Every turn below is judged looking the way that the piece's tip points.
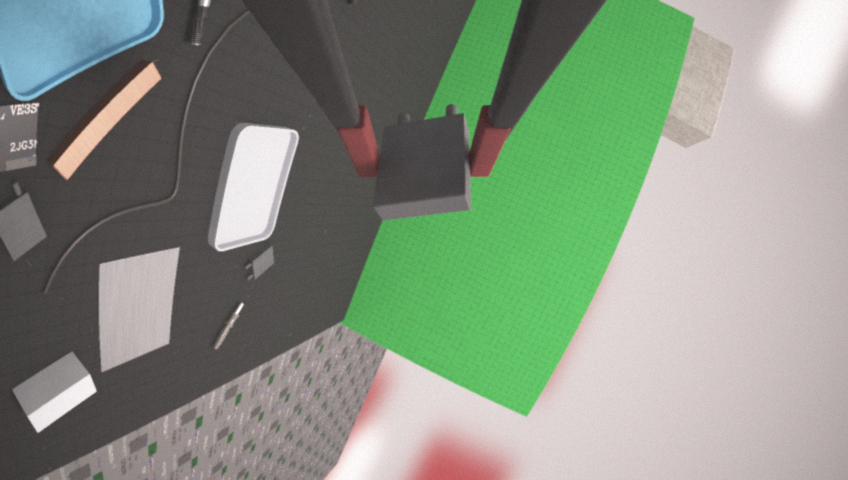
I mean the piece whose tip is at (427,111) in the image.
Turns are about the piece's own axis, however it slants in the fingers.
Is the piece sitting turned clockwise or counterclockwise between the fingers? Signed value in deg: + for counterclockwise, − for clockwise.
16
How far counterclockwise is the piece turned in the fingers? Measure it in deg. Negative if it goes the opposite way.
16
